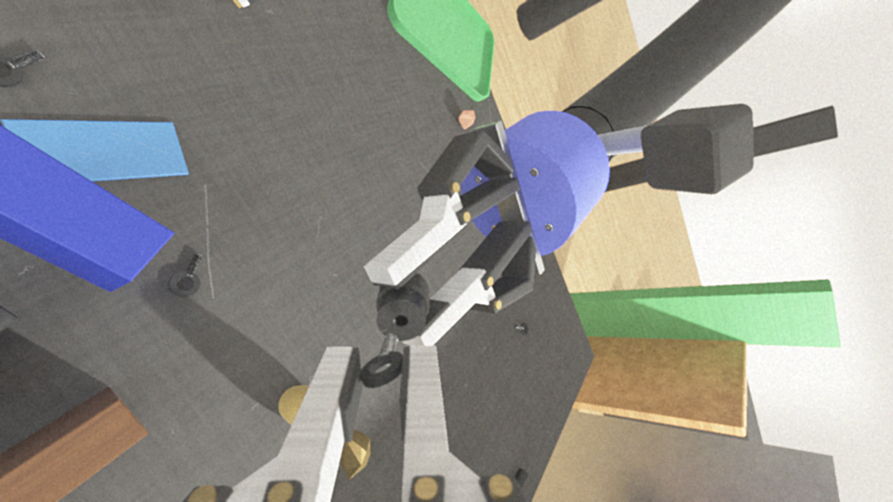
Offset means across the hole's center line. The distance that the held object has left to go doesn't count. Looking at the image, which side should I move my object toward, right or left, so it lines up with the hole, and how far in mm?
Right, 3.0 mm
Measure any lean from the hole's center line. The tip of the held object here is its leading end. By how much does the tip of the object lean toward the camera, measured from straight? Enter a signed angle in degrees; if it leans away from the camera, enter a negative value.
-6.7°
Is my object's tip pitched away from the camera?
Yes.
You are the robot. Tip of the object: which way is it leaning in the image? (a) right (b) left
a
